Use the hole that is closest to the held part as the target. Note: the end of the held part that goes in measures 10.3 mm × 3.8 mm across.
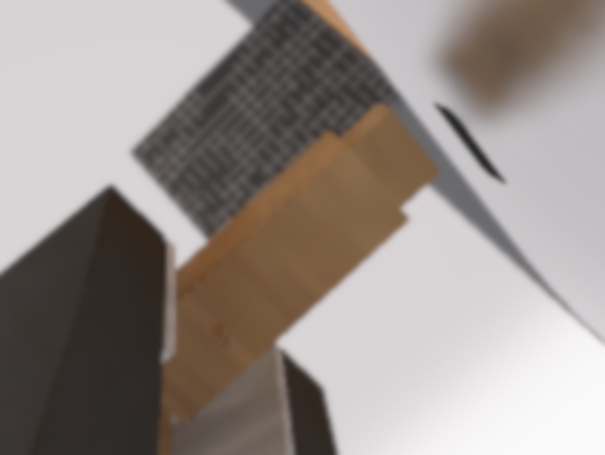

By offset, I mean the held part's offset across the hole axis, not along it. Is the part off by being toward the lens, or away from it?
Away from the lens, 3 mm.

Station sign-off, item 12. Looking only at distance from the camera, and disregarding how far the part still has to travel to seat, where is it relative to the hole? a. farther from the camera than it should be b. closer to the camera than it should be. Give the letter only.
a

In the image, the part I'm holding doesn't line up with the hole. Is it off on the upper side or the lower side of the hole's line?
upper
